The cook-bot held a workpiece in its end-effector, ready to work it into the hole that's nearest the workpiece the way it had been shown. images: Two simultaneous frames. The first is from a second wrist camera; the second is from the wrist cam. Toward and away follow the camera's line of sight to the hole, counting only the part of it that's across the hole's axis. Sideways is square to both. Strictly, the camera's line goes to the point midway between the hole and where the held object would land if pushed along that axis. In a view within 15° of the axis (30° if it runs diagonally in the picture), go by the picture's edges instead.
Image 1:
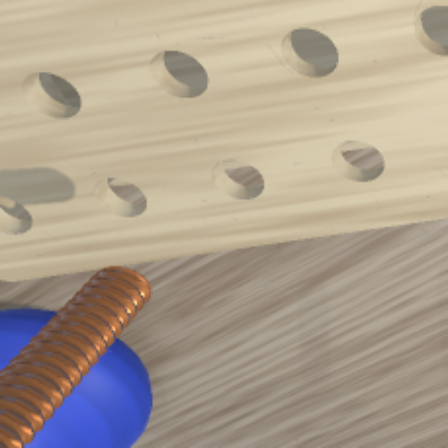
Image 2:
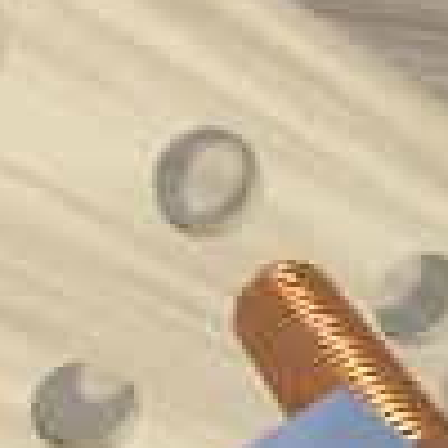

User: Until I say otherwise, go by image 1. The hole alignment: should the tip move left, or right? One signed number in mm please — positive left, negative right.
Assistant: -3.2

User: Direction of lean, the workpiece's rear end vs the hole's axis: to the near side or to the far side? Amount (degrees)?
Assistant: 0°

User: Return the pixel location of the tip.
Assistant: (124, 284)

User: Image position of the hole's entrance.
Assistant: (237, 180)

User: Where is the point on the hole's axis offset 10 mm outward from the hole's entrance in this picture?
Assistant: (208, 214)

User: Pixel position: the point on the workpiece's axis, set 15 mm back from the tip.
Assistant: (47, 369)

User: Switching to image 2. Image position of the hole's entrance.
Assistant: (209, 184)

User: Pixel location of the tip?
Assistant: (286, 313)

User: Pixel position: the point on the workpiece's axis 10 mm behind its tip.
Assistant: (318, 356)

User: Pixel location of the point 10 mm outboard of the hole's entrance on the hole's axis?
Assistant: (231, 213)

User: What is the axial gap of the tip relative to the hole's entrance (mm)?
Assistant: 28.4

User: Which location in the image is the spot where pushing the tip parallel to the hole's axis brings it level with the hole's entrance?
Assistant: (215, 214)

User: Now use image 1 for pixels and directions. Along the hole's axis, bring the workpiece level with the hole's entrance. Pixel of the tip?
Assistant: (224, 172)
